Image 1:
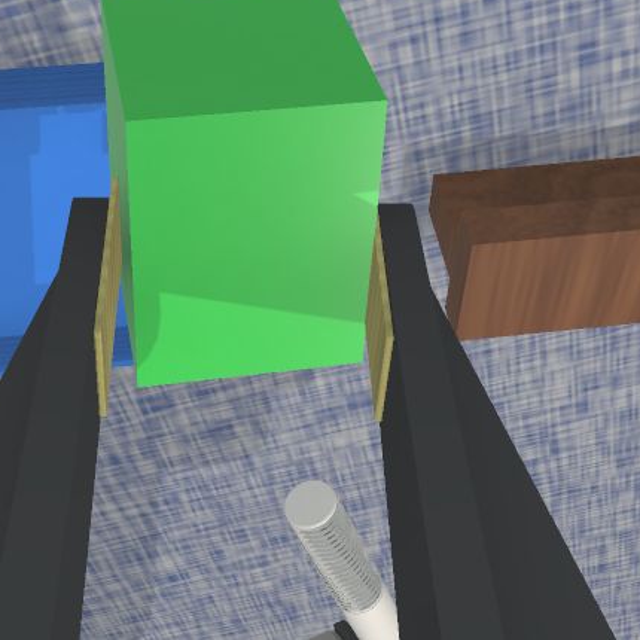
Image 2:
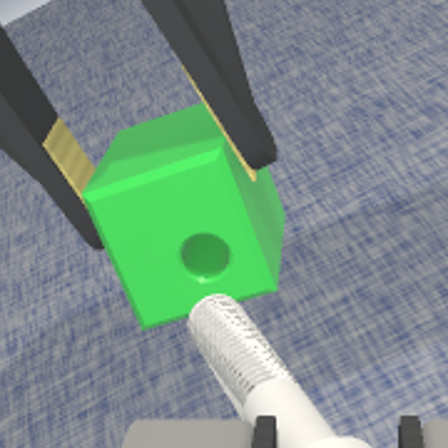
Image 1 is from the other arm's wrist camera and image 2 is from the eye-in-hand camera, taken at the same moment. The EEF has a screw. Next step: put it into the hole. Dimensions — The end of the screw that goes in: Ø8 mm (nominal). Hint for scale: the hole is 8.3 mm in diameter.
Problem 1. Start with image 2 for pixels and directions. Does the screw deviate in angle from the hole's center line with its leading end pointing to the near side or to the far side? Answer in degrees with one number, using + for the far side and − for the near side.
8

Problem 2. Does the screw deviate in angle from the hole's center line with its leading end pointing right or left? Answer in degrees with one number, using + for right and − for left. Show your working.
Leading end at [214, 319]
30 mm back along its center line: [287, 427]
If it were straight, that would be at [189, 445]
The difference has a component of 92.2 px right
At about 8.81 px/mm, that's 92.2 / 8.81 = 10.5 mm
Its back end leans asin(10.5 / 30) = 20° that way, so its leading end points left
Final answer: -20

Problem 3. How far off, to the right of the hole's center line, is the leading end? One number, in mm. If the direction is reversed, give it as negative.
3.6

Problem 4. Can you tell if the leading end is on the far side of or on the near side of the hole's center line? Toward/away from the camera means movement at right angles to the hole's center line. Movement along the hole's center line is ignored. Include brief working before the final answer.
Image 2: leading end at [214, 319], hole at [205, 258]
Image 1: leading end at [309, 503], hole at [253, 284]
Let g be the gap along the axis, d the offset away from image 2's camera, and s the offset to the right in image 2
s ≈ 3.6 mm
In image 2 it looks 7.8 mm out along the axis: 0.43 g + 0.9 d - 0.02 s = 7.8
In image 1 it looks 30.2 mm out along the axis: 0.77 g - 0.45 d - 0.44 s = 30.2
Solving: g = 36.3 mm, d = -8.6 mm
Final answer: Near side
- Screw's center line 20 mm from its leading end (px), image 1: [348, 572]
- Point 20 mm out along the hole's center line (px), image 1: [250, 400]
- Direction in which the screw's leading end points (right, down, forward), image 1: [-0.33, -0.66, -0.68]
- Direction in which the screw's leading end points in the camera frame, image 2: [-0.38, -0.46, 0.80]
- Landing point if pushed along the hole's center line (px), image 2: [236, 218]
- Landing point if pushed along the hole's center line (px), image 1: [323, 305]

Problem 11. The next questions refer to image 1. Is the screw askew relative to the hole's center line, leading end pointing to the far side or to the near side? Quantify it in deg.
10° to the near side

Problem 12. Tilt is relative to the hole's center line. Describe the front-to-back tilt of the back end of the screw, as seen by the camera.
Leaning away from the camera

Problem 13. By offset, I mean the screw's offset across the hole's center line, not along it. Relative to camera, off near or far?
Near

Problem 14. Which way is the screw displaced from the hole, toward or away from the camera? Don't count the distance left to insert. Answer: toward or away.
toward
